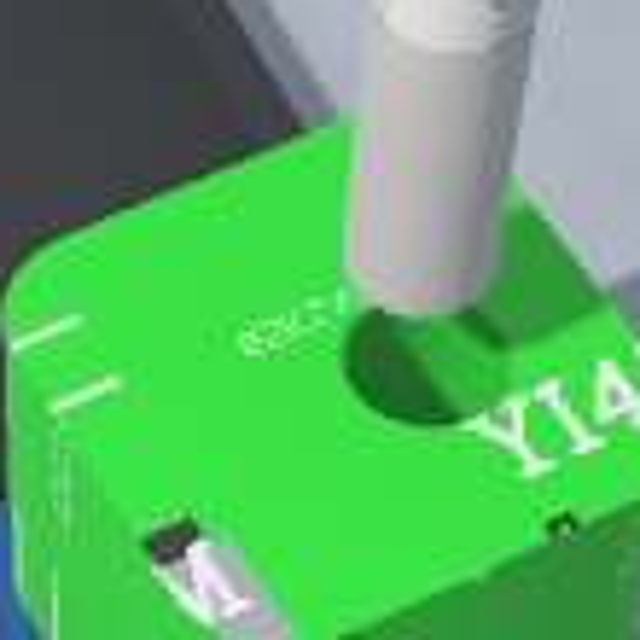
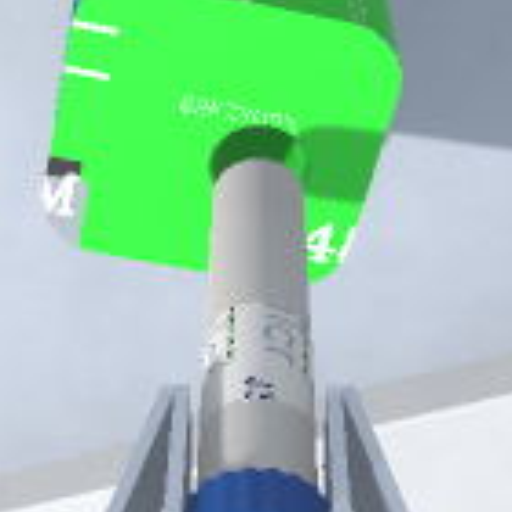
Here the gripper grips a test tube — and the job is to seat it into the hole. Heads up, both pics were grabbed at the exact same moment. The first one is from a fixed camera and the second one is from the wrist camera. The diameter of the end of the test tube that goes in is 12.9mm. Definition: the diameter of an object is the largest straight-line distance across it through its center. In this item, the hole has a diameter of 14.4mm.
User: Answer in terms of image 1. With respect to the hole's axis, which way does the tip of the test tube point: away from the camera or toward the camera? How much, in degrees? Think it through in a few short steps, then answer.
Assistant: If it were straight, the test tube would be seen about 39° from end-on
It's seen about 39° from end-on
Its tail end leans 39 - 39 = 0°
So: 0 deg
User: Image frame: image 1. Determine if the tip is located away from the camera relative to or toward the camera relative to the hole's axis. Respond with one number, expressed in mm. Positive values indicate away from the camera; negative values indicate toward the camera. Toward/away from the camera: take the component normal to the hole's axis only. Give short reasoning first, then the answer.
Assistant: Image 1: tip at (418, 264), hole at (428, 356)
Image 2: tip at (258, 193), hole at (259, 168)
Let g be the gap along the axis, d the offset away from image 1's camera, and s the offset to the right in image 1
s ≈ -1.9 mm
In image 1 it looks 7.5 mm out along the axis: 0.61 g + 0.79 d = 7.5
In image 2 it looks 3.6 mm out along the axis: 0.54 g - 0.54 d + 0.64 s = 3.6
Solving: g = 10.4 mm, d = 1.5 mm
So: 1.5
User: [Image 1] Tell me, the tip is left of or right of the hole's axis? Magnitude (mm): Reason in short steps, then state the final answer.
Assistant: Tip at (418, 264), hole at (428, 356)
Gap along the axis ≈ 10.3 mm
Pushed straight in, it lands at (408, 339)
Its miss has a component of 22.5 px left
Scale that way ≈ 11.65 px/mm
Offset = 22.5 / 11.65 = 1.9 mm
So: 1.9 mm left
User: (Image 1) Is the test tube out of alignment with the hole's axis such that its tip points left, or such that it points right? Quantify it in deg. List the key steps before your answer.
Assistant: Tip at (418, 264)
30 mm back along its center line: (451, 13)
If it were straight, that would be at (451, 13)
The difference has a component of 0.0 px left
At about 13.23 px/mm, that's 0.0 / 13.23 = 0.0 mm
Its tail end leans asin(0.0 / 30) = 0° that way
So: 0 deg
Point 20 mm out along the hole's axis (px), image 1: (450, 205)
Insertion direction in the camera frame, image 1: [0.01, 0.54, 0.84]
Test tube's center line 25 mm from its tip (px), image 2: (258, 304)
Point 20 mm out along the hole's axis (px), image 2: (259, 247)
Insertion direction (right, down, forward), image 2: [0.01, -0.51, 0.86]
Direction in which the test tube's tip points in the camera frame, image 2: [0.01, -0.51, 0.86]
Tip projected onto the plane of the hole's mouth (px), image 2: (259, 154)
